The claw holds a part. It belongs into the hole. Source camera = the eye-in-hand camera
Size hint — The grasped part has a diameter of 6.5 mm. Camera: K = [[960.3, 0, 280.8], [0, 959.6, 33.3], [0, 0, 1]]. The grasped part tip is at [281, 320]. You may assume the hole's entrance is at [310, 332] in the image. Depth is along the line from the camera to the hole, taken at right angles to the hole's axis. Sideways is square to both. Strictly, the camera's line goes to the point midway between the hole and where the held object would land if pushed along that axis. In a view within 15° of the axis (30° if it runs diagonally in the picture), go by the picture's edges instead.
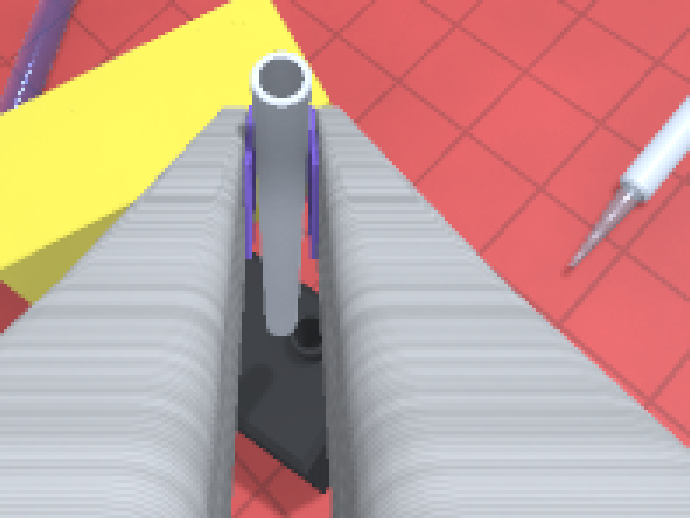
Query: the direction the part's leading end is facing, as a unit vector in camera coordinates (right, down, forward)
[0.00, 0.49, 0.87]
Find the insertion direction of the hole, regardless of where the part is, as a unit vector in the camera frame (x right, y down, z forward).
[0.19, 0.55, 0.81]
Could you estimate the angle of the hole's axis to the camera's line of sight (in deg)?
19°
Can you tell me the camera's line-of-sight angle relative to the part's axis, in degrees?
13°
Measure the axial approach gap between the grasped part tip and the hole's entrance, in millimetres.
21 mm
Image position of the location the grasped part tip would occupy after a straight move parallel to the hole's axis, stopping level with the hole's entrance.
[298, 348]
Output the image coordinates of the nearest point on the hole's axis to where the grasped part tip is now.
[293, 303]
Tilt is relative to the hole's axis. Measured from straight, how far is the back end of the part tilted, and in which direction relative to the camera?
10°, toward the camera
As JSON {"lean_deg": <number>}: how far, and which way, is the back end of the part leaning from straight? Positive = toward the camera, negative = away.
{"lean_deg": 10}
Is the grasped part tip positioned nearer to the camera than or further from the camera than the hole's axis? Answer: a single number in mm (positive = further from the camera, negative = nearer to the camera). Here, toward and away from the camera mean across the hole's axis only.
-2
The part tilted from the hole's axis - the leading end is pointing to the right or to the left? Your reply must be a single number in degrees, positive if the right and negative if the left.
-7
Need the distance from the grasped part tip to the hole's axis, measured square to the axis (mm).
4 mm
